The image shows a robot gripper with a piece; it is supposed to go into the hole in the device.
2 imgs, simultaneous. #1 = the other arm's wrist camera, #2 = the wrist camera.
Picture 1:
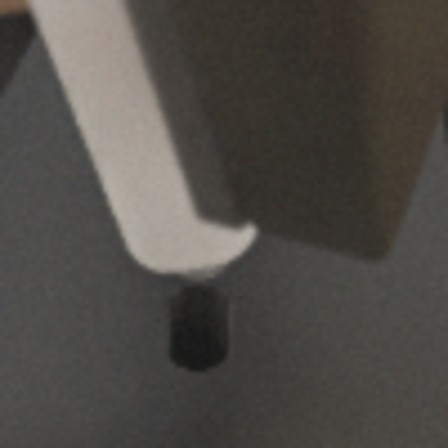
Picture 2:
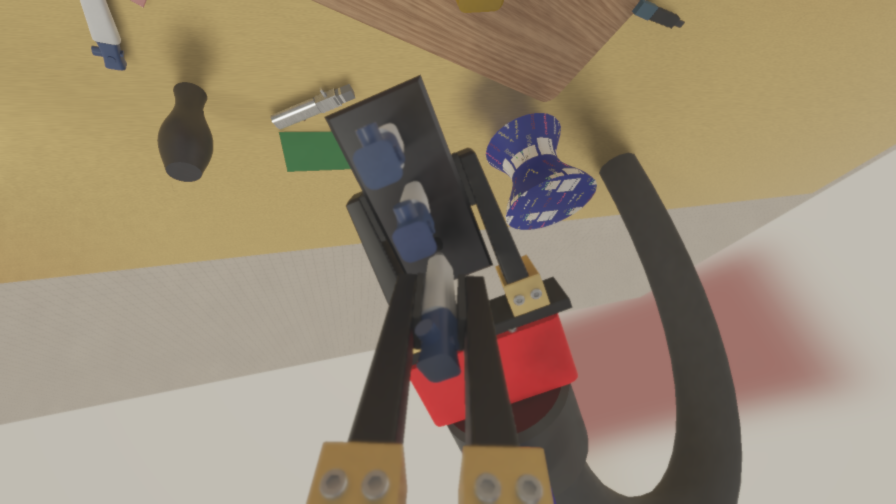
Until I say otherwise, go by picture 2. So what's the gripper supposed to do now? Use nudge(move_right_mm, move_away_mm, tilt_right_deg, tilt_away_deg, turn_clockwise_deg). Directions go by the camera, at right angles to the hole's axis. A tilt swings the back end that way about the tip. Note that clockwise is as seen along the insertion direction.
nudge(-0.5, -1.4, 5, -9, 7)
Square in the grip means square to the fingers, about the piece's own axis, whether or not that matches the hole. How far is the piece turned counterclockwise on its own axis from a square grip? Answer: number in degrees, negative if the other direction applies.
30
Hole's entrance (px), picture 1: (198, 327)
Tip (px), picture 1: (198, 235)
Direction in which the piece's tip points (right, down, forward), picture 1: [0.12, 0.64, 0.76]
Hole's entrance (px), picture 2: (437, 243)
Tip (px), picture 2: (440, 257)
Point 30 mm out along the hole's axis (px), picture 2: (441, 277)
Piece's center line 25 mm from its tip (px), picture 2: (440, 299)
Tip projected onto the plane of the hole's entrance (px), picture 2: (439, 246)
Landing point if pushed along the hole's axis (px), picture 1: (199, 347)
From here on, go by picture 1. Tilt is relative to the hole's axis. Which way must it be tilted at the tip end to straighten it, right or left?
left
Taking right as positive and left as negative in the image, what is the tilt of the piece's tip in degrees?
7°
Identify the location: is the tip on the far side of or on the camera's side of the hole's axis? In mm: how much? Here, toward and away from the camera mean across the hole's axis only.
1.5 mm to the camera's side
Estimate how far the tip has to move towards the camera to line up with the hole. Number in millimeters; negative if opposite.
-1.5
